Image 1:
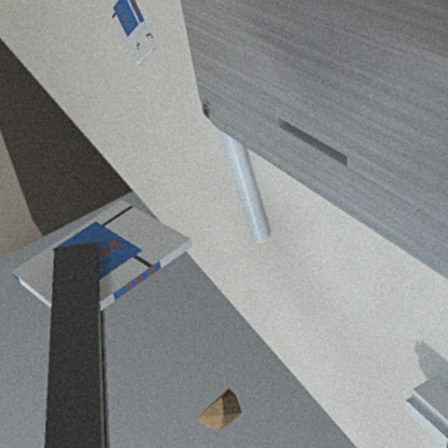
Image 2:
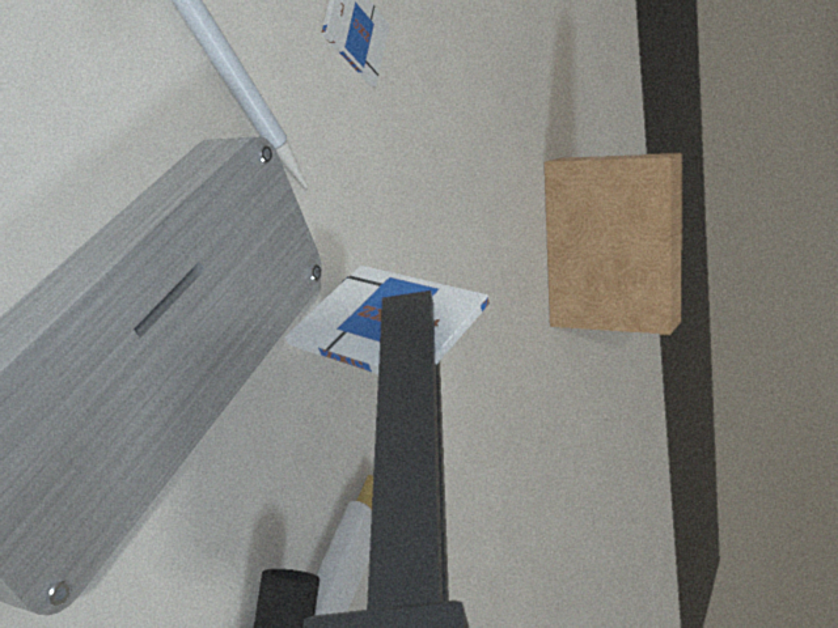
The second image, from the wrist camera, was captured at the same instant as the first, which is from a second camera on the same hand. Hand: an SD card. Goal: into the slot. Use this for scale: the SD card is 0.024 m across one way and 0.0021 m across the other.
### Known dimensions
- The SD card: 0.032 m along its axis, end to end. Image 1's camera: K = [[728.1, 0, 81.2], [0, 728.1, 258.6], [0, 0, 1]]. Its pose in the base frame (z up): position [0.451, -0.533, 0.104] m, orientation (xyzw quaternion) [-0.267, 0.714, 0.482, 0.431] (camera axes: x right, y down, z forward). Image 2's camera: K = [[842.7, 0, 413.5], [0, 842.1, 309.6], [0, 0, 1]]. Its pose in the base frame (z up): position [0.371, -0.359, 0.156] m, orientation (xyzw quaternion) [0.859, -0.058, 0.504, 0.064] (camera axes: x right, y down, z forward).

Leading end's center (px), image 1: (155, 221)
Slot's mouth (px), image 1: (311, 140)
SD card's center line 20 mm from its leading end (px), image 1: (86, 268)
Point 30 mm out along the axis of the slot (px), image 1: (202, 197)
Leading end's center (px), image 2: (325, 303)
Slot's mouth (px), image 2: (170, 298)
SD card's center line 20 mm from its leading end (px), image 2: (402, 324)
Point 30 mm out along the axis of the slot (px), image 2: (276, 304)
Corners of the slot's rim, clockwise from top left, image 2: (199, 260), (204, 270), (139, 339), (133, 328)
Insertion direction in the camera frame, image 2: [-0.87, -0.05, 0.48]
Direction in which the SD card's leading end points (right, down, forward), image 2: [-0.78, -0.21, 0.59]
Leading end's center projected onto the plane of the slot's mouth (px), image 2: (171, 294)
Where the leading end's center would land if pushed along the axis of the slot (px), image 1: (309, 141)

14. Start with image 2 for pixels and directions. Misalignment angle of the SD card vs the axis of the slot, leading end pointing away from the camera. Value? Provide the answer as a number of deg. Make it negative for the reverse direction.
8

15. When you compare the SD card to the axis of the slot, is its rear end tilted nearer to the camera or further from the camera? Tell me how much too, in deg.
8° nearer

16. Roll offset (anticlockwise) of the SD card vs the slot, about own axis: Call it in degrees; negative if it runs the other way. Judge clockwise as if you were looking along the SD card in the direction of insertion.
0

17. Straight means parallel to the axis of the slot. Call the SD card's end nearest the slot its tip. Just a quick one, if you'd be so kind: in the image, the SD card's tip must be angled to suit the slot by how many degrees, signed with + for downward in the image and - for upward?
+9°

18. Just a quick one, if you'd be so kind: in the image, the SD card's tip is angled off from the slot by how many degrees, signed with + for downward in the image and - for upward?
-9°
